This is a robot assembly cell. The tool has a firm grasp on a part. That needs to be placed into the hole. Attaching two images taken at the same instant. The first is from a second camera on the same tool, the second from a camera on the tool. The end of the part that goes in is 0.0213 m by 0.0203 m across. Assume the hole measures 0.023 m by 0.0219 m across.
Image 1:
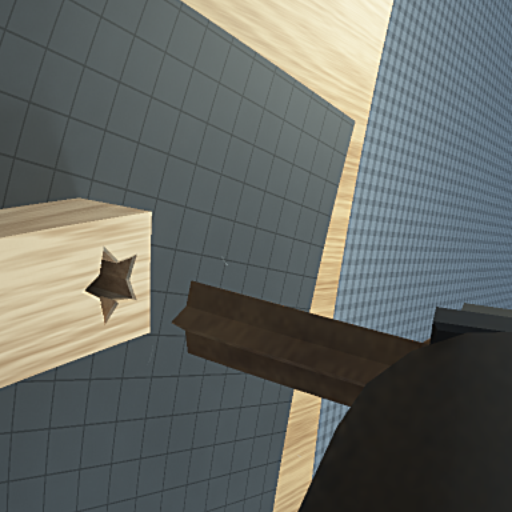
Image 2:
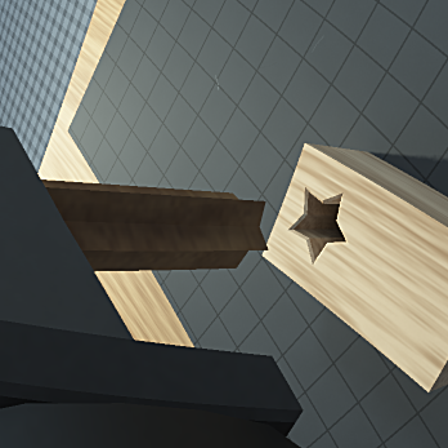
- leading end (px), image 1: x=197, y=314
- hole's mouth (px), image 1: x=113, y=283
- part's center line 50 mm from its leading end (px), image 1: x=345, y=359
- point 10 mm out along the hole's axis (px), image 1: x=133, y=289
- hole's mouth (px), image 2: x=319, y=224
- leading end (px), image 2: x=243, y=229
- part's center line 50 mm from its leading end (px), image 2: x=99, y=225
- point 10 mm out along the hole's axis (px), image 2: x=300, y=223
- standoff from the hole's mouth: 41 mm
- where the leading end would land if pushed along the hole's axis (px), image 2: x=328, y=229
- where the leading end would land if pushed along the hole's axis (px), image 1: x=104, y=287
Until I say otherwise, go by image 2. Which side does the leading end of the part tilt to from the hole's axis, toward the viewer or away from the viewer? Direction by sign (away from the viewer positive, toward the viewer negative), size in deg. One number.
0.4
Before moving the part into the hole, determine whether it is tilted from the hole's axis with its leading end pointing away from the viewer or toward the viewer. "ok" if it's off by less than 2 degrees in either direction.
ok
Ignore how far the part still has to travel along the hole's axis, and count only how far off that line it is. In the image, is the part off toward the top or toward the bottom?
Bottom
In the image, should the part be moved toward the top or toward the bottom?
Top
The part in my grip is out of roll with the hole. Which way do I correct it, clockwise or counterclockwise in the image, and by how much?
Counterclockwise, by 2.2°.
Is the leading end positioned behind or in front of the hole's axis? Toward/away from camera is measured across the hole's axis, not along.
in front
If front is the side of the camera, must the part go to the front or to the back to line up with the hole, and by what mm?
To the back, 4 mm.
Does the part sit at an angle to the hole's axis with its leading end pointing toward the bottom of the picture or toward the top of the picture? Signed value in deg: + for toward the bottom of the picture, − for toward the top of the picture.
0.7
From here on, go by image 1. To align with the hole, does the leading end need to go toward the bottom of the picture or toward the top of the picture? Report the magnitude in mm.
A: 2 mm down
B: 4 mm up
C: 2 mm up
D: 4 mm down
C
